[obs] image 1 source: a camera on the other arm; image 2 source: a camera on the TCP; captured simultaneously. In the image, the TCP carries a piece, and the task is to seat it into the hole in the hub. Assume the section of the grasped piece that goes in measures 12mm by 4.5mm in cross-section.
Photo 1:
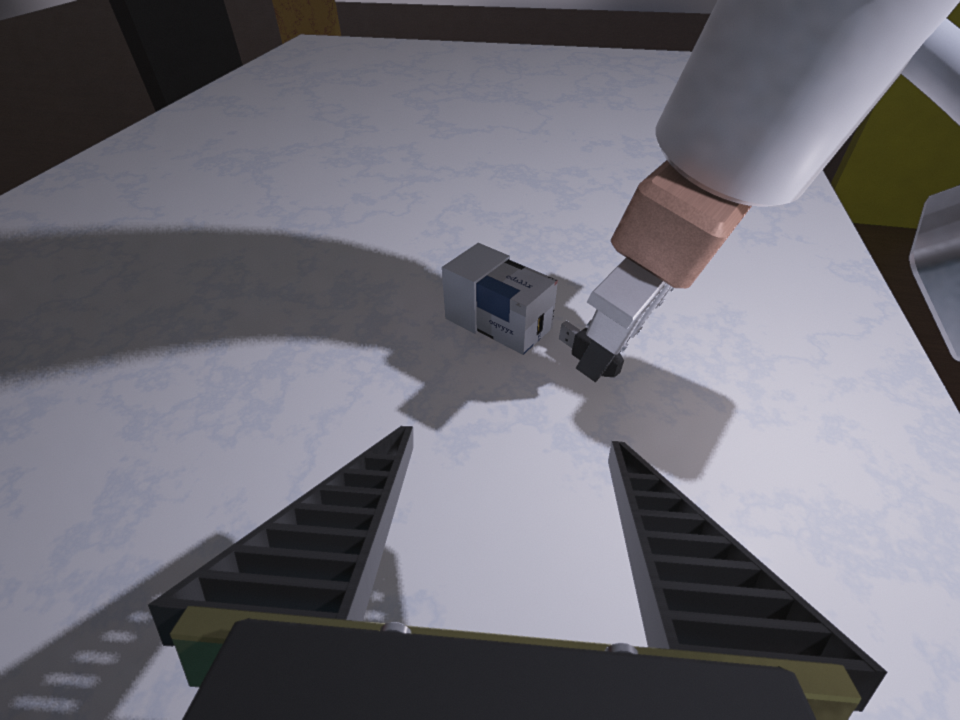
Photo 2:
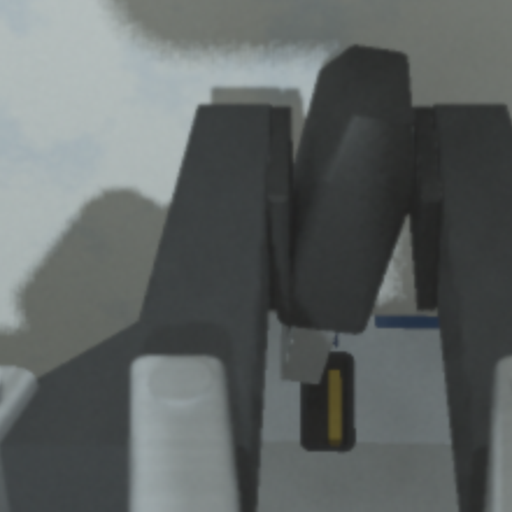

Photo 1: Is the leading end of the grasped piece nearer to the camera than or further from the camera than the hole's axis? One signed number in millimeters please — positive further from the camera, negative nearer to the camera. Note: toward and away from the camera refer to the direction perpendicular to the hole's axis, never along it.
3

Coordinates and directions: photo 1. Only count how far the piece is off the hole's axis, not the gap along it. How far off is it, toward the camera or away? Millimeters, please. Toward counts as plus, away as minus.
-3 mm

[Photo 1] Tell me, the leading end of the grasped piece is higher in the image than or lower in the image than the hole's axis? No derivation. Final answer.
higher

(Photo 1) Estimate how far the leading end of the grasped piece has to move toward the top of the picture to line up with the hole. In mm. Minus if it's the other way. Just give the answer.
-3

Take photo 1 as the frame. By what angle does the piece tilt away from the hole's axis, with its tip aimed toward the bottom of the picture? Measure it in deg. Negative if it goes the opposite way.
-9

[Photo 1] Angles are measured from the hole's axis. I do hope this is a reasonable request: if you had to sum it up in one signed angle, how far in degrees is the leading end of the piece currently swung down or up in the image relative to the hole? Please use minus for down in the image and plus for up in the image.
+9°

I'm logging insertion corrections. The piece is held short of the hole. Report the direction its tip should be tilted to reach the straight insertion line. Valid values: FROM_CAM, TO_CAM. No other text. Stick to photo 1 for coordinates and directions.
TO_CAM
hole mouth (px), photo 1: (540, 324)
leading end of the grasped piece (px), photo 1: (562, 329)
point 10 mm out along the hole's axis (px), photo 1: (554, 331)
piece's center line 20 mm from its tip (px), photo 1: (589, 348)
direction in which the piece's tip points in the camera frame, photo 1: [-0.66, -0.55, 0.51]
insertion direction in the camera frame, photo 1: [-0.78, -0.43, 0.46]
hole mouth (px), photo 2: (327, 400)
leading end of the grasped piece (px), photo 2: (299, 339)
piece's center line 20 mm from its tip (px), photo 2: (335, 225)
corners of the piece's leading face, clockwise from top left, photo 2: (281, 296), (319, 301), (319, 385), (279, 381)
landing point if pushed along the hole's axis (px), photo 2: (298, 400)
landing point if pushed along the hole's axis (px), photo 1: (543, 321)
